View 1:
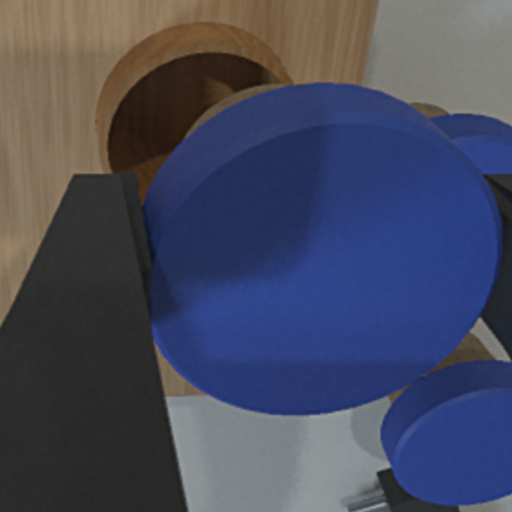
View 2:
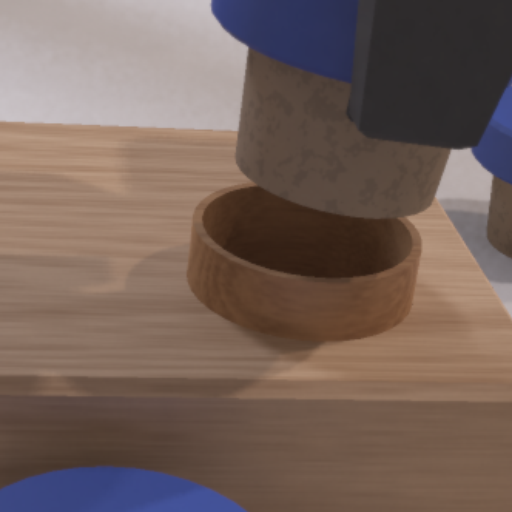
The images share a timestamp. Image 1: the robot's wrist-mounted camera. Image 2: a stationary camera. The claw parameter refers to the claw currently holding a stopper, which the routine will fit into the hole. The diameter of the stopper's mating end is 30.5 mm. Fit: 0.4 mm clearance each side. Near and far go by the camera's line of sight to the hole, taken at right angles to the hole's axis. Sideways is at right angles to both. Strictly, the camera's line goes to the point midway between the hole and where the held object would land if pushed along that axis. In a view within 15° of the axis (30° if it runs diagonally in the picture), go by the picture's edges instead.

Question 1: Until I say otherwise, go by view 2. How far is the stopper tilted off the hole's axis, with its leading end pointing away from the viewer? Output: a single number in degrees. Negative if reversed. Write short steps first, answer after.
Leading end at [334, 175]
10 mm back along its center line: [350, 108]
If it were straight, that would be at [344, 108]
The difference has a component of 1.0 px away from the viewer
At about 2.55 px/mm, that's 1.0 / 2.55 = 0.4 mm
Its back end leans asin(0.4 / 10) = 2° that way, so its leading end points toward the viewer
Answer: -2
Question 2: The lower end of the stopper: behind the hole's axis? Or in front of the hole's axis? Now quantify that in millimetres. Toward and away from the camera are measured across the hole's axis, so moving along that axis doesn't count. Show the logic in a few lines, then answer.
View 2: leading end at [334, 175], hole at [307, 228]
View 1: leading end at [266, 174], hole at [202, 143]
Let g be the gap along the axis, d the offset away from view 2's camera, and s the offset to the right in view 2
s ≈ 2.8 mm
In view 2 it looks 7.9 mm out along the axis: 0.91 g + 0.42 d = 7.9
In view 1 it looks 7.6 mm across the axis (right is positive): -0.82 d + 0.57 s = 7.6
Solving: g = 12.1 mm, d = -7.3 mm
Answer: 7.3 mm in front
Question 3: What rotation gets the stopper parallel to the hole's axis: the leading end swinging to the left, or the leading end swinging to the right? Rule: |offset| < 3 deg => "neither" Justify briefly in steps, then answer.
Leading end at [334, 175]
10 mm back along its center line: [350, 108]
If it were straight, that would be at [344, 108]
The difference has a component of 5.7 px to the right
At about 7.36 px/mm, that's 5.7 / 7.36 = 0.8 mm
Its back end leans asin(0.8 / 10) = 5° that way, so its leading end points to the left
Answer: right
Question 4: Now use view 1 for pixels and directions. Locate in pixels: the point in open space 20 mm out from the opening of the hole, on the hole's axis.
[223, 207]
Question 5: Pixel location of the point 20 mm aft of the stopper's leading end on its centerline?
[298, 238]
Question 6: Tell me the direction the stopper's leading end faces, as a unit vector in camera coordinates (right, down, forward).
[0.00, -0.50, 0.87]
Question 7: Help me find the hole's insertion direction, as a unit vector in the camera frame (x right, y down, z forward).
[-0.02, -0.57, 0.82]
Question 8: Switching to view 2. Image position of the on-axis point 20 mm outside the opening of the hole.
[325, 101]
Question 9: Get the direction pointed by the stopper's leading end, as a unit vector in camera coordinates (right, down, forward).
[-0.17, 0.90, 0.41]
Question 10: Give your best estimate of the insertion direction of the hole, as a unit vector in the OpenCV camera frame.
[-0.09, 0.89, 0.44]
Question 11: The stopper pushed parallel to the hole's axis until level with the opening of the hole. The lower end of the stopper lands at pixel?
[323, 252]
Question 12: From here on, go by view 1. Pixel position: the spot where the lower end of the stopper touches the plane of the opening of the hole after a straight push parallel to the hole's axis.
[250, 137]
